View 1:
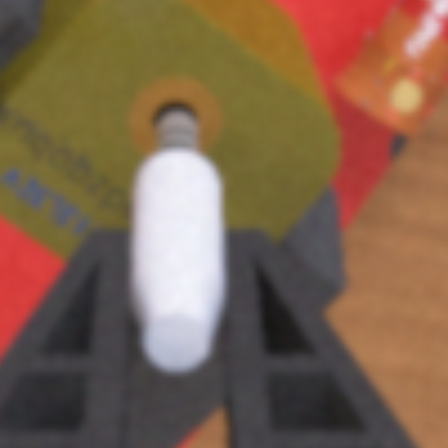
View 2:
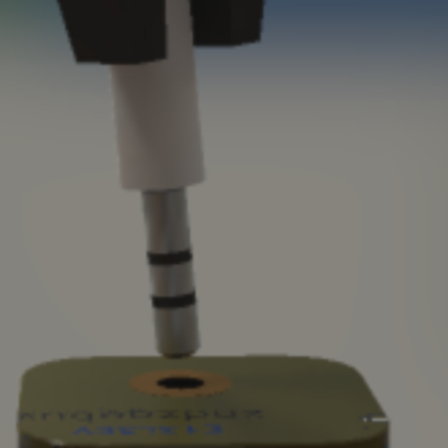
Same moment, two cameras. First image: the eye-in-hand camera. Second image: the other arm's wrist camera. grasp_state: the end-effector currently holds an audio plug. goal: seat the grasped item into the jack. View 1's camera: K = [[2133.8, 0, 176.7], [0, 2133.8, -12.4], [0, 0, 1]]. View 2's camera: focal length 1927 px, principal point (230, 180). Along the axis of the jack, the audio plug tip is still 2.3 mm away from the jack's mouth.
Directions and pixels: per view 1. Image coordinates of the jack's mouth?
(175, 120)
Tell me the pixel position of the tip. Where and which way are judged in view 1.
(177, 129)
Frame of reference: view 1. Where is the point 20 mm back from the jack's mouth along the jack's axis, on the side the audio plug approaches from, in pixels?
(195, 222)
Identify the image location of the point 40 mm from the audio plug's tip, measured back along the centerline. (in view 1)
(177, 333)
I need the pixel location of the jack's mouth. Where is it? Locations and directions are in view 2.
(180, 383)
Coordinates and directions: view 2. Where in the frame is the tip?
(179, 354)
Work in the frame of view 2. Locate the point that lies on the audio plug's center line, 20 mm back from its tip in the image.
(155, 107)
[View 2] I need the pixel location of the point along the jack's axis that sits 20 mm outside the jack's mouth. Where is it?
(183, 135)
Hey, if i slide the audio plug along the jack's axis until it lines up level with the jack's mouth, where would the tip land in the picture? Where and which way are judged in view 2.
(178, 383)
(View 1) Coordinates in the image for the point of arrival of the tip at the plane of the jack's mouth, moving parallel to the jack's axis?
(175, 118)
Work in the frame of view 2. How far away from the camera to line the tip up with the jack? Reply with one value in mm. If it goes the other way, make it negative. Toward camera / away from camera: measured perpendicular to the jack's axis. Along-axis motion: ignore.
0
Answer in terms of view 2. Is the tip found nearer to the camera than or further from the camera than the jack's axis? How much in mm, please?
0 mm
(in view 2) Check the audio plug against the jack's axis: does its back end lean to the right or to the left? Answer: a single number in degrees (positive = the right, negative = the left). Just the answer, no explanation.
-6
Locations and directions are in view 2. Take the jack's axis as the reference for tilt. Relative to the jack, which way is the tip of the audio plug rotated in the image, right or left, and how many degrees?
Right, 6 degrees
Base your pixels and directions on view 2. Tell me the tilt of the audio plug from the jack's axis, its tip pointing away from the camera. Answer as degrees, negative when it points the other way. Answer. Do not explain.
1
